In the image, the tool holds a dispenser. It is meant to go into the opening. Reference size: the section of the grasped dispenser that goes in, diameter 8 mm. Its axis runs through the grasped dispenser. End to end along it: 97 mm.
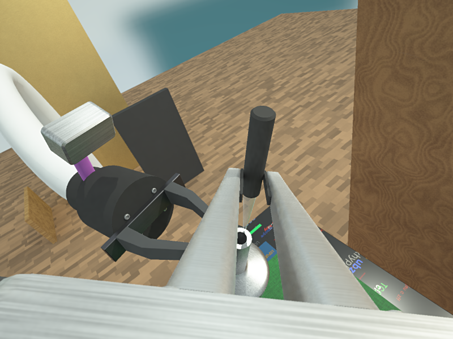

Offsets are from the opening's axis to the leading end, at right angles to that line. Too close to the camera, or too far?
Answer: Too far.
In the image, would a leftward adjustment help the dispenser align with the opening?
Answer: Yes
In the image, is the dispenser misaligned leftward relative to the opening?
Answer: No
